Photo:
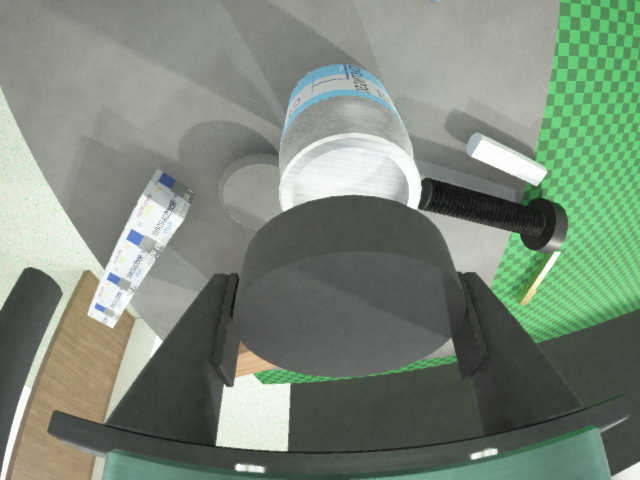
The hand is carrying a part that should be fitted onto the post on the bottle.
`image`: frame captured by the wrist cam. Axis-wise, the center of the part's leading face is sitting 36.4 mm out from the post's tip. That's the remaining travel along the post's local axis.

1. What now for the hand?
Shift the part 3.6 mm right and 2.4 mm away from the camera. Then push it straight on.
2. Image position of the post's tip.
[351, 199]
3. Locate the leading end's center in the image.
[346, 277]
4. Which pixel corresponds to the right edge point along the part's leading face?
[447, 267]
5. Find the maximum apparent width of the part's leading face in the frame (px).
205 px
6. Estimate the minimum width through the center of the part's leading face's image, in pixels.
135 px
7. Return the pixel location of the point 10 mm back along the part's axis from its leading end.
[349, 309]
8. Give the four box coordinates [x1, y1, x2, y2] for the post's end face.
[281, 137, 419, 248]
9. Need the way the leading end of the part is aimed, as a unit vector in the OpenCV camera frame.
[0.00, -0.68, 0.73]
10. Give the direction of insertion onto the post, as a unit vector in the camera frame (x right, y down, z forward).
[0.00, -0.68, 0.73]
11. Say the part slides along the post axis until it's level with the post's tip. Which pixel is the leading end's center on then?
[340, 195]
